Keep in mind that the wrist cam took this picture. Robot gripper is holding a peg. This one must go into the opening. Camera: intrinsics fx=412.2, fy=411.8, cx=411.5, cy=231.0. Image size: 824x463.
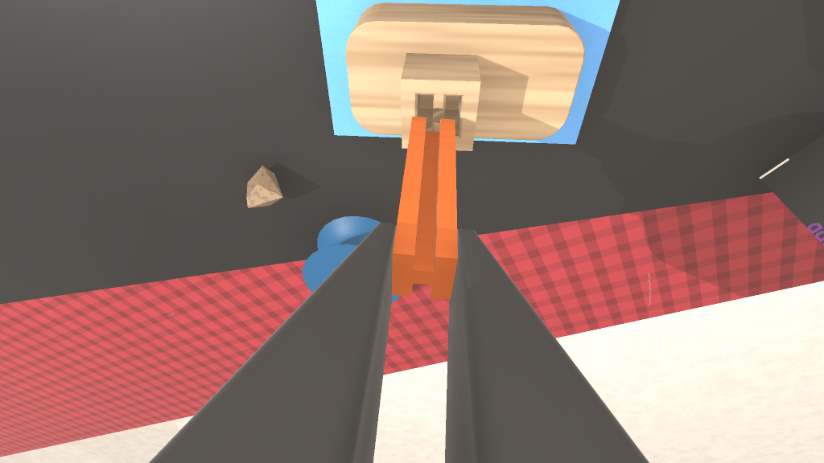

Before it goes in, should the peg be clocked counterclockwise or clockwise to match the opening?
counterclockwise

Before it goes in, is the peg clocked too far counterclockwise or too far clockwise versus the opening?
clockwise

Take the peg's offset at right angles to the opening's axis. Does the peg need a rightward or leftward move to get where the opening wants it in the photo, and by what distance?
Rightward, 2 mm

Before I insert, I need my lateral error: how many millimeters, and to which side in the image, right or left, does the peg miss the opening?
2 mm, left

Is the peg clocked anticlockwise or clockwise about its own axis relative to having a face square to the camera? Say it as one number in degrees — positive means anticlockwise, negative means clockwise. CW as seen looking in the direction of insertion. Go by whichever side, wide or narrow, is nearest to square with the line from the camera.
-1

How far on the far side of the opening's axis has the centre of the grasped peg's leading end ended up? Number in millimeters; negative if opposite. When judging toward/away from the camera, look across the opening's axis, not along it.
+5

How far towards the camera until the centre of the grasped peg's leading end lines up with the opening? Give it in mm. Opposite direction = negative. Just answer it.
+5

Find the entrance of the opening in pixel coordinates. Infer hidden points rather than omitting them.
(438,117)

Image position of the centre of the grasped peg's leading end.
(431,137)

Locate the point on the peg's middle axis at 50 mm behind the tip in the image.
(424,255)

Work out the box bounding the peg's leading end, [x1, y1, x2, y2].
[410, 116, 454, 156]

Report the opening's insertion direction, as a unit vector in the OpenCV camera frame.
[0.07, -0.67, 0.74]

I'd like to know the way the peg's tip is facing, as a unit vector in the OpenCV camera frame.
[0.07, -0.67, 0.74]

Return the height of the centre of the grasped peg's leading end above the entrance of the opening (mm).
4 mm

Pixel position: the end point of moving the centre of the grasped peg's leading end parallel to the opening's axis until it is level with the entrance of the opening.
(432,131)

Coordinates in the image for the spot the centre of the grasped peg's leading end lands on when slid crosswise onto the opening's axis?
(438,122)
